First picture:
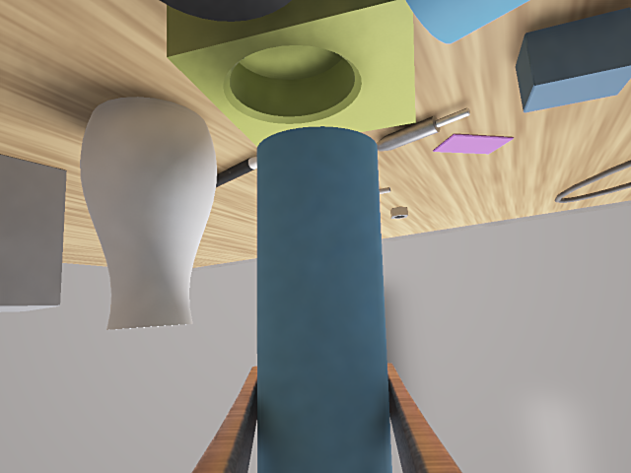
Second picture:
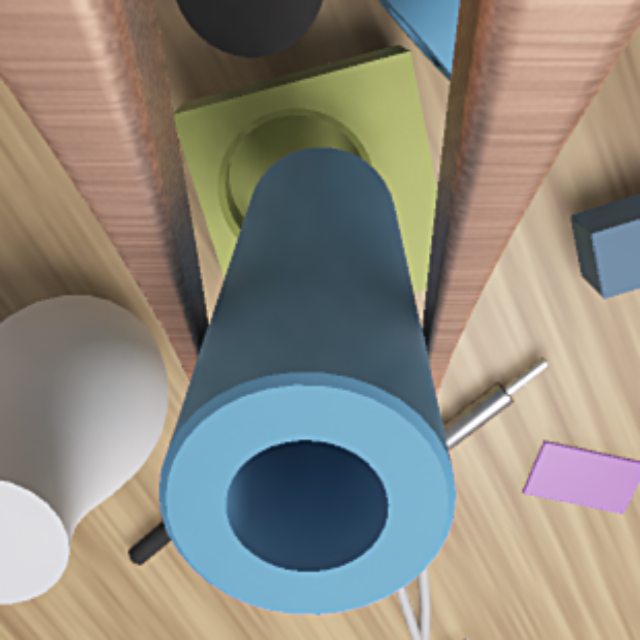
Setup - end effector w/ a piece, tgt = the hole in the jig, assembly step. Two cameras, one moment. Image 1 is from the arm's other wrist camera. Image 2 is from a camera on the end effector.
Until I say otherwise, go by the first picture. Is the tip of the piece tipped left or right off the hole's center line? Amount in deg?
2.7° right
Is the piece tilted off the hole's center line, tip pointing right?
Yes
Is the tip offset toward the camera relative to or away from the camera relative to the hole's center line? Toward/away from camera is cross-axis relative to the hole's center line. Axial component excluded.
Away
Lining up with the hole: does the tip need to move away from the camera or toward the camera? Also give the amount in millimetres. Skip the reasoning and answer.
4.0 mm toward
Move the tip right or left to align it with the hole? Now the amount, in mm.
6.5 mm left
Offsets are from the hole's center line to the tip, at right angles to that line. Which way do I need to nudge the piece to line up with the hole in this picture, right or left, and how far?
Left, 6.5 mm
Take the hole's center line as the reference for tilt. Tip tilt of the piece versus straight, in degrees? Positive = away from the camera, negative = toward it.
-2.5°
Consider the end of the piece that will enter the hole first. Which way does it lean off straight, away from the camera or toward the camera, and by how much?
Toward the camera, 2.5°
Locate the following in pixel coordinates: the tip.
(317, 152)
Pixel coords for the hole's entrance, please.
(293, 91)
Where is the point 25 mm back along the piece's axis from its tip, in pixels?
(318, 225)
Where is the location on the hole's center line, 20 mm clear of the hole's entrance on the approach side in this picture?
(296, 147)
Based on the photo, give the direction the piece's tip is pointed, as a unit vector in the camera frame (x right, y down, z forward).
[-0.02, -0.99, 0.14]
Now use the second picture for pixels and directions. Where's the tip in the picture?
(321, 222)
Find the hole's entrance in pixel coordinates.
(297, 190)
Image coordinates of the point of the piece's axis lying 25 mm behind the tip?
(320, 253)
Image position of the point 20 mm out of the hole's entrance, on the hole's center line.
(297, 207)
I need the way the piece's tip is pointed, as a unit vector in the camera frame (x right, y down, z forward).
[0.00, -0.47, 0.88]
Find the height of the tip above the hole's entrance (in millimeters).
20.3
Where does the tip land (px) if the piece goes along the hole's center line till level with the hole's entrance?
(319, 204)
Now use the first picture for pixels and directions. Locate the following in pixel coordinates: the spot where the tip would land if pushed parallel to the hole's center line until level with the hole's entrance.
(313, 96)
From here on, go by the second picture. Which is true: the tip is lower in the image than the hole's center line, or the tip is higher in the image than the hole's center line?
Lower
